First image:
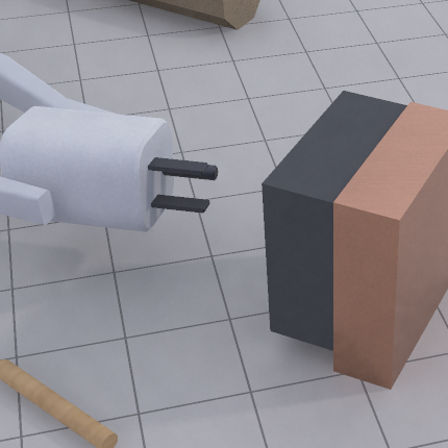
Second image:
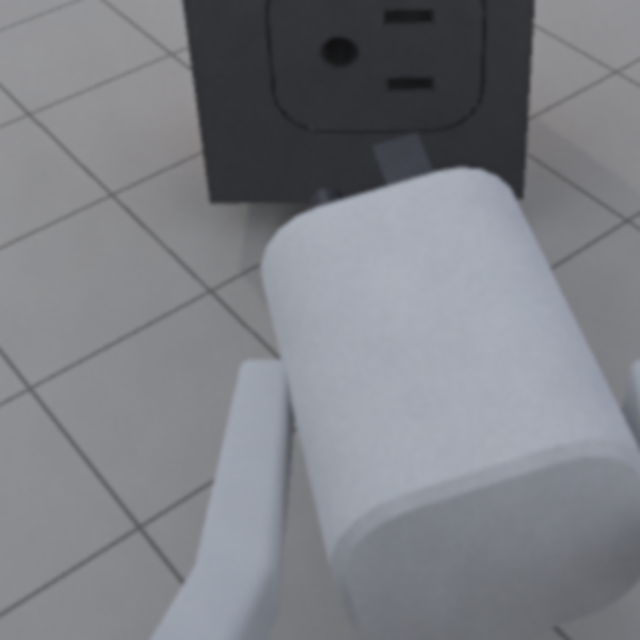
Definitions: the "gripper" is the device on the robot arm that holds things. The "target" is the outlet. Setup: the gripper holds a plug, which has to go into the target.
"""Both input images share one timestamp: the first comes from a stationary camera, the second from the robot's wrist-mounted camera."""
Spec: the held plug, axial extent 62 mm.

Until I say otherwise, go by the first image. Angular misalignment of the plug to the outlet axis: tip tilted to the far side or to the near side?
far side
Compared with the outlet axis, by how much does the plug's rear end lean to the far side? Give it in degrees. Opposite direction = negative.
-10.4
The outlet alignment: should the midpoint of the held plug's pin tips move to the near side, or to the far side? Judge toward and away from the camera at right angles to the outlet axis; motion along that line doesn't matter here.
near side
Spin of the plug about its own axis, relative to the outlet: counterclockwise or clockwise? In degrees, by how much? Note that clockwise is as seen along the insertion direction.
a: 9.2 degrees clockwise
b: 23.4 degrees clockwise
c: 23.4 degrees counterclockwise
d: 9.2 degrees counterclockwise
d
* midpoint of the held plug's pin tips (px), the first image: [211, 181]
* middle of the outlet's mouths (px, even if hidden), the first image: [302, 206]
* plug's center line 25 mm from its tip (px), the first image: [134, 172]
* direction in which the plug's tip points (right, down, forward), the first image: [0.99, 0.12, -0.12]
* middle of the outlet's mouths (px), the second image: [376, 52]
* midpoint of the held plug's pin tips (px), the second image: [367, 187]
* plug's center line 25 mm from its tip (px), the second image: [412, 313]
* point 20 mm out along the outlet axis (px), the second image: [375, 128]
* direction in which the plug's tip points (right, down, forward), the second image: [-0.24, -0.59, 0.77]
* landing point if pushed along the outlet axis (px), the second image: [370, 57]
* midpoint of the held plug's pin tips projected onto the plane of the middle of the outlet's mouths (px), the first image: [304, 206]
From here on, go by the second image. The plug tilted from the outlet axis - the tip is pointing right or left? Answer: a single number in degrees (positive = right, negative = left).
-13.7
